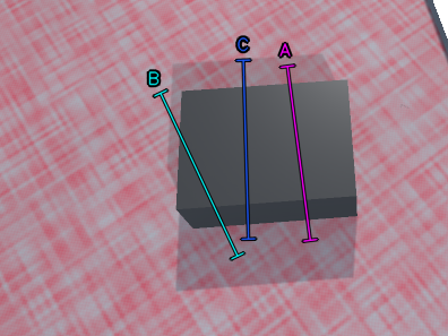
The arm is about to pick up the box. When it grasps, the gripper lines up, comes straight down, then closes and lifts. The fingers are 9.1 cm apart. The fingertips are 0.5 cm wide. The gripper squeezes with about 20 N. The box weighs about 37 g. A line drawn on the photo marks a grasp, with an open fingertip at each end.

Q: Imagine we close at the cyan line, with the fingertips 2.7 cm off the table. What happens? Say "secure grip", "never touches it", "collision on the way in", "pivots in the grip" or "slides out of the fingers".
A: slides out of the fingers
